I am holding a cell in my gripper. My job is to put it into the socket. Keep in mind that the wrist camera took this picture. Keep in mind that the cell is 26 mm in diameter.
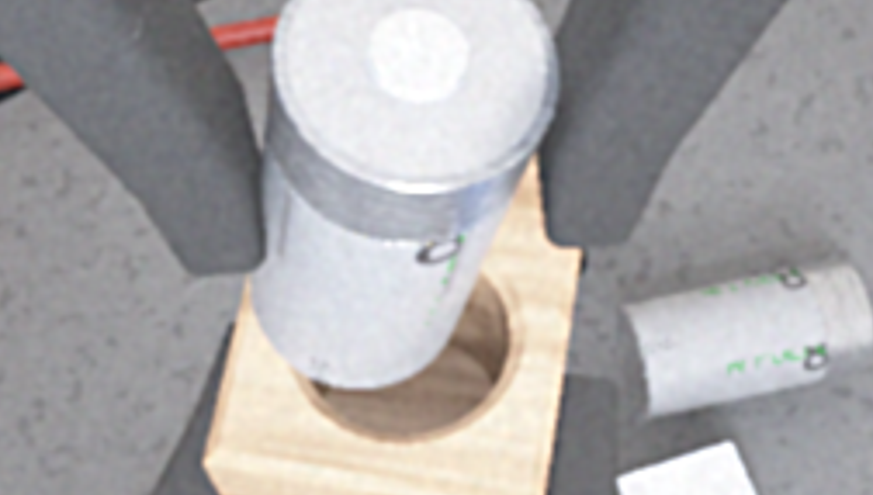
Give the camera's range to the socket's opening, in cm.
17.3 cm
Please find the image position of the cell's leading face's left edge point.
(249, 295)
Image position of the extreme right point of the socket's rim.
(510, 317)
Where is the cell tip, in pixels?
(354, 290)
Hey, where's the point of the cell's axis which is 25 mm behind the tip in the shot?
(380, 193)
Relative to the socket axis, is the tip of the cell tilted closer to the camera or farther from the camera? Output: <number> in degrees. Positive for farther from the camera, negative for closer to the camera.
1.3
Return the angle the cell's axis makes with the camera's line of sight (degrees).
25.2
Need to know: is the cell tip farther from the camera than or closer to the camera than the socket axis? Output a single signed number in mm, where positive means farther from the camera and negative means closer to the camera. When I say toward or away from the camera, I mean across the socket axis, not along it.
3.6
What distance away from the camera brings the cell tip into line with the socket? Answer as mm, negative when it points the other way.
-3.6
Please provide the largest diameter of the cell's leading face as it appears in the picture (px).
210
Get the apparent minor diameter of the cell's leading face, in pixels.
189
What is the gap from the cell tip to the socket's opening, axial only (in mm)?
5.9
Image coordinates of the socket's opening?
(403, 330)
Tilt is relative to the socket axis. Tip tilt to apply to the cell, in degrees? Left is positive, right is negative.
-10.0°
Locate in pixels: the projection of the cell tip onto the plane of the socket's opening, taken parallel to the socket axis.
(357, 309)
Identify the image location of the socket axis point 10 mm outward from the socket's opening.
(401, 297)
